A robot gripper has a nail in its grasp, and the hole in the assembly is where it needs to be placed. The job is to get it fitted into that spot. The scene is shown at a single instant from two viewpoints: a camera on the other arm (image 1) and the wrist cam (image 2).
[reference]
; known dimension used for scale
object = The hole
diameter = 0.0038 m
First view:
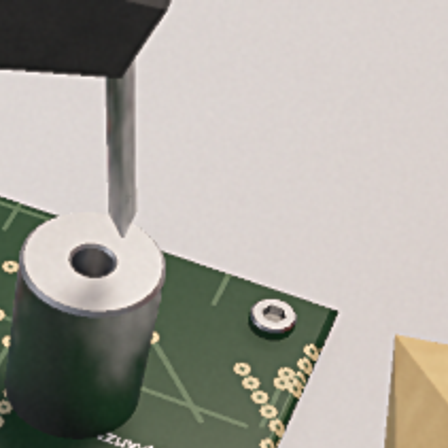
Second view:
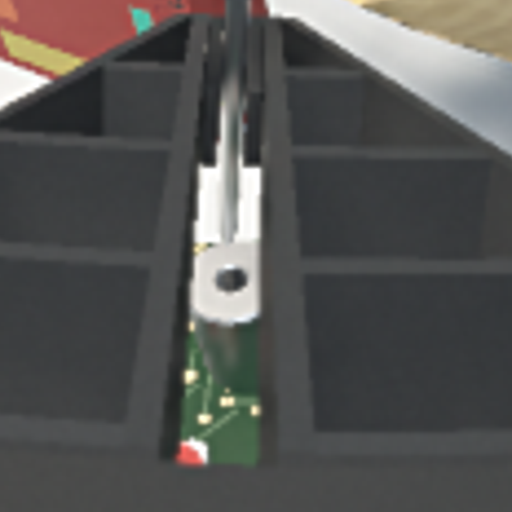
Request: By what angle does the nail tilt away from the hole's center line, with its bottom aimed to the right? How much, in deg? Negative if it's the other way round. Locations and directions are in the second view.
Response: -10
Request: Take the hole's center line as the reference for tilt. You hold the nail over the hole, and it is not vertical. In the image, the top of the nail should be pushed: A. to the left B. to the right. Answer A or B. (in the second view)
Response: A
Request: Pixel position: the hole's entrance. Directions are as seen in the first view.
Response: (93, 260)
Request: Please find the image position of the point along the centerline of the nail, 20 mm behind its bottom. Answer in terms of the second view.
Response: (231, 143)
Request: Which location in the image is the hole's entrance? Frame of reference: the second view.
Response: (231, 278)
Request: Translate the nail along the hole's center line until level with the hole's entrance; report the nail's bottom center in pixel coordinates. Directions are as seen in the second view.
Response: (232, 264)
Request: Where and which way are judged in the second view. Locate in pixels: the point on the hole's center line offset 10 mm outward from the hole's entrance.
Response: (216, 227)
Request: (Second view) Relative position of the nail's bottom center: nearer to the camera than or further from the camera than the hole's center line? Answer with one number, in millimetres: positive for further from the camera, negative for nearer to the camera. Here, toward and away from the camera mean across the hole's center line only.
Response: 2
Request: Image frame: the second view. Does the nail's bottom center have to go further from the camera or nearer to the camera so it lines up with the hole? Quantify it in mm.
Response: 2 mm nearer
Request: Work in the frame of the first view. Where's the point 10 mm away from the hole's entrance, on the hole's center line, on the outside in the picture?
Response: (107, 173)
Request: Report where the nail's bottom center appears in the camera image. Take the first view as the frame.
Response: (122, 236)
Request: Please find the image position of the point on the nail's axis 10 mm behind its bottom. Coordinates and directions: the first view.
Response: (121, 161)
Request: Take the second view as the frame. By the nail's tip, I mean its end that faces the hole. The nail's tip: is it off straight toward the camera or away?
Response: Away, by 8°.
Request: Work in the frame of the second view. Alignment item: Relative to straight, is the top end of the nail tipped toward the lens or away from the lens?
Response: The top end is tipped 8° toward the lens.
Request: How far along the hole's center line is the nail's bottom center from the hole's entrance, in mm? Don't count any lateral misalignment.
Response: 4 mm
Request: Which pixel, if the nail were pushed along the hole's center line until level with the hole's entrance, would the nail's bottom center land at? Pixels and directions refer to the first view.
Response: (117, 267)
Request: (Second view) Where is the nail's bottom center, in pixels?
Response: (227, 245)
